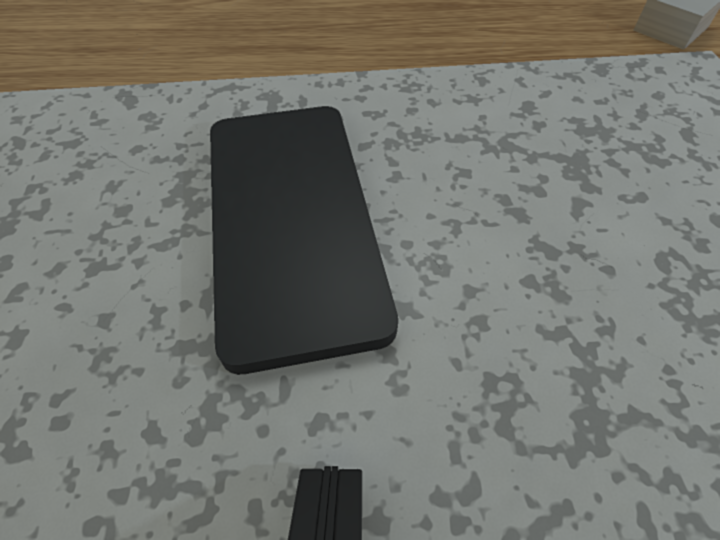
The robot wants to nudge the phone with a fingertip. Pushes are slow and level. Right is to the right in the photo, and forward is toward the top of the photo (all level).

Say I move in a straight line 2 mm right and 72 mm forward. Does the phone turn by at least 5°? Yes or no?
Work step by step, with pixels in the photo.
The push goes from (331, 479) to (343, 285).
In the photo, it goes mostly up.
The center of mass is at (290, 215).
The push's line passes right of the center of mass.
Pushing up, right of the center of mass, turns it counterclockwise.
Answer: Yes

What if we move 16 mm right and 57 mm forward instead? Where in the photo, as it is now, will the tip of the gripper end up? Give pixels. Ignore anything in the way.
(377, 317)
